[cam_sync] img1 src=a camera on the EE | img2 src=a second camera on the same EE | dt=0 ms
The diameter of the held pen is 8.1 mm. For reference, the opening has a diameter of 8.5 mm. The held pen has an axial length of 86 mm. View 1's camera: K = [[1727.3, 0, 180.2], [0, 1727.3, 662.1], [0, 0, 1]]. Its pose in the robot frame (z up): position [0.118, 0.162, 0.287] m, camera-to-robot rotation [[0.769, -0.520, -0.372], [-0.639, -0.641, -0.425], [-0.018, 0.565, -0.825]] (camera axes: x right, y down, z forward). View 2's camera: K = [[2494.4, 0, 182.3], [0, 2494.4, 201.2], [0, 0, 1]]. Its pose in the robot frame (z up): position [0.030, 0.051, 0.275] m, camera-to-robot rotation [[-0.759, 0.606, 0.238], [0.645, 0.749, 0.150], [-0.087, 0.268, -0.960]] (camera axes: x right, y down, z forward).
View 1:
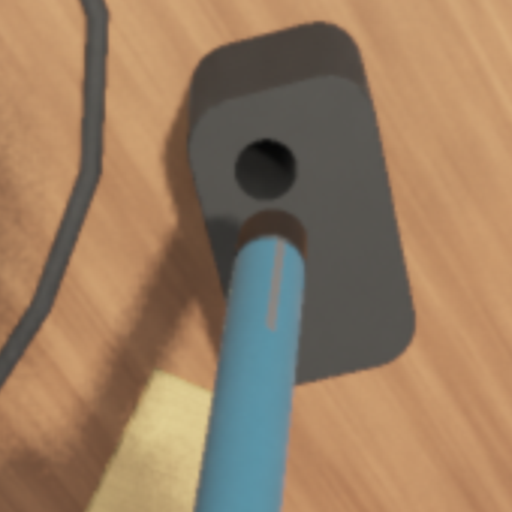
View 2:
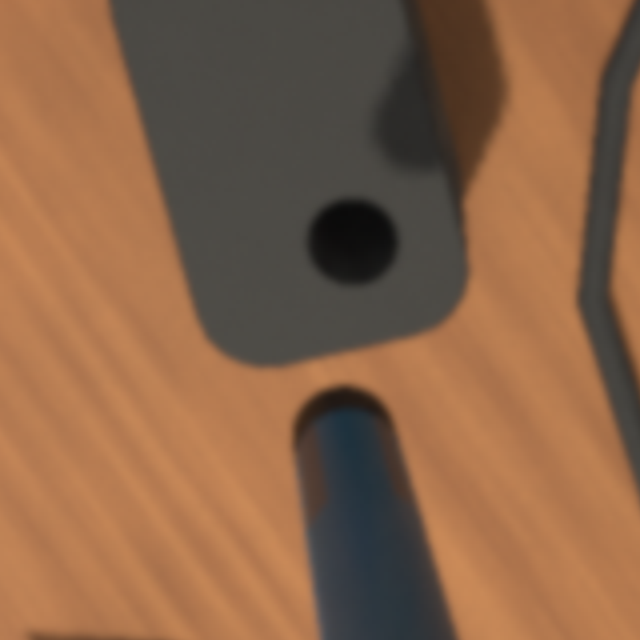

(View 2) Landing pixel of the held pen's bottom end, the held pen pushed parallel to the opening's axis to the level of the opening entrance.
[353, 288]
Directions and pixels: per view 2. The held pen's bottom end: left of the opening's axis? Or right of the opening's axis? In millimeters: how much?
0 mm
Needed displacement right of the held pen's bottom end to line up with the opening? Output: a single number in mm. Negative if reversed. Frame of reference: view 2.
0
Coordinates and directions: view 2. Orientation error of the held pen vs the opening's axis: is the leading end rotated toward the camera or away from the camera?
away
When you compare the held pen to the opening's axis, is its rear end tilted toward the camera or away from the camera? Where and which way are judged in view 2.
toward
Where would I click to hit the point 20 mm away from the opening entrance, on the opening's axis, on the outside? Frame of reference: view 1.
[269, 222]
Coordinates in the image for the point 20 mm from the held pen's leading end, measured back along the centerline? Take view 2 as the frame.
[359, 508]
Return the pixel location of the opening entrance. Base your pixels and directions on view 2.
[352, 242]
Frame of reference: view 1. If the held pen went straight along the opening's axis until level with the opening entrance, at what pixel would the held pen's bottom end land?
[266, 137]
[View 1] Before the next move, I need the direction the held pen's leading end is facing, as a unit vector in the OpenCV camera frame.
[0.10, -0.64, 0.76]
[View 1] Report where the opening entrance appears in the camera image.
[265, 170]
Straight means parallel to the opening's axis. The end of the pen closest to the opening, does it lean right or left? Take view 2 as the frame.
It leans left.
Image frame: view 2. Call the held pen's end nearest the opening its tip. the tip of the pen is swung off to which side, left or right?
left
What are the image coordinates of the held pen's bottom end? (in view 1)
[273, 237]
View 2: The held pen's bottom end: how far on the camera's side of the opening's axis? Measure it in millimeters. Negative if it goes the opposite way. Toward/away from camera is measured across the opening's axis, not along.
-4
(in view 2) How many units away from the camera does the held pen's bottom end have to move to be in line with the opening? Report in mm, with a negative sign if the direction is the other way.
-4
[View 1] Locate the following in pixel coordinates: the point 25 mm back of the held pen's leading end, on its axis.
[259, 344]
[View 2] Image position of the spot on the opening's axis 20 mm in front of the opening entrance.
[347, 309]
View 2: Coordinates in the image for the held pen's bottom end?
[343, 431]
